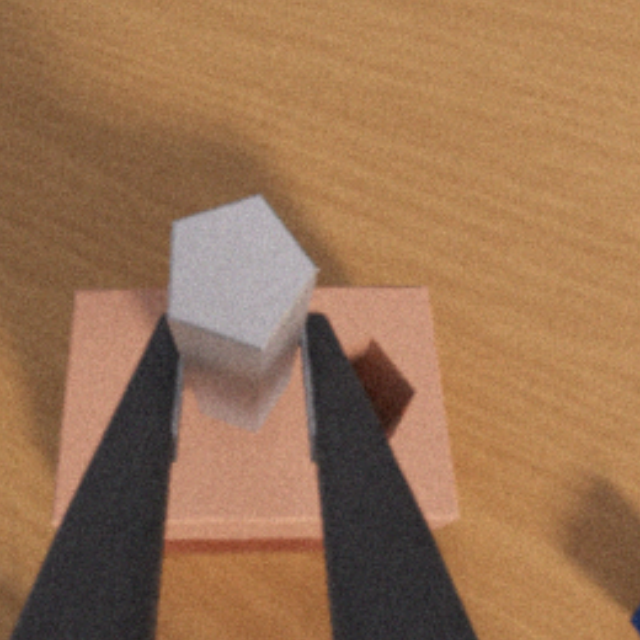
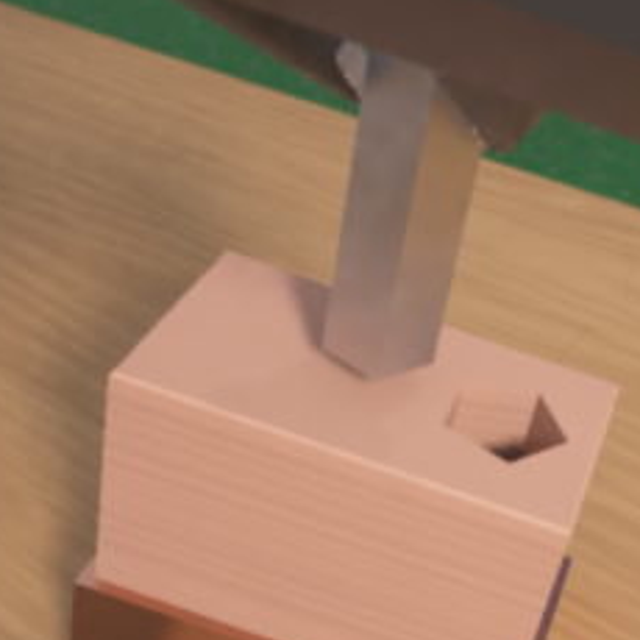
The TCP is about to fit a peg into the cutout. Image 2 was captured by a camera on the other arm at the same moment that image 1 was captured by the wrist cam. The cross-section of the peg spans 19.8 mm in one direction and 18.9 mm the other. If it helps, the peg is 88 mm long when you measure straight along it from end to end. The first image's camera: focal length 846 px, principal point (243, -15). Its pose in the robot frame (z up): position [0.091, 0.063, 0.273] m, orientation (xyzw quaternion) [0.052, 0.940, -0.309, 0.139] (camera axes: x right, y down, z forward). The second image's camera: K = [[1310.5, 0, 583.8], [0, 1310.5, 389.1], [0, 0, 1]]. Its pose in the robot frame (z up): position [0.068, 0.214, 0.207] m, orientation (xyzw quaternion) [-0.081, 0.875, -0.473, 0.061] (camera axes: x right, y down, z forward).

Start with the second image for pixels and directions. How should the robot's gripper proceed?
Tilt the peg's tail end 3° further from the camera, pivoting on its leading end. Move the peg 25 mm to the right and 5 mm nearer to the camera. Then push it straight in.
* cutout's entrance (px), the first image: (360, 392)
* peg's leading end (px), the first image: (241, 381)
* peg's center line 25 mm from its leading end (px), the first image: (240, 359)
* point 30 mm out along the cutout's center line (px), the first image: (377, 359)
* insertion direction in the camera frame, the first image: [0.00, 0.59, 0.80]
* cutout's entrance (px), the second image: (505, 419)
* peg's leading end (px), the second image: (378, 346)
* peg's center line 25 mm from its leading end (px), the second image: (400, 232)
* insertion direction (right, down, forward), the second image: [-0.26, 0.78, 0.57]
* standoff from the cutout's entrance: 5 mm
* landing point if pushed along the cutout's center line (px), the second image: (373, 369)
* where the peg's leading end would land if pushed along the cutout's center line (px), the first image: (241, 386)
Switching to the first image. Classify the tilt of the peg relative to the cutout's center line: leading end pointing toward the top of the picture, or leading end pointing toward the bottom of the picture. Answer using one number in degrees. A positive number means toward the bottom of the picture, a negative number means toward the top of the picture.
-3
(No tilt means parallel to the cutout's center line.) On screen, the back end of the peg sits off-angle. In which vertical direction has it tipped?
Down
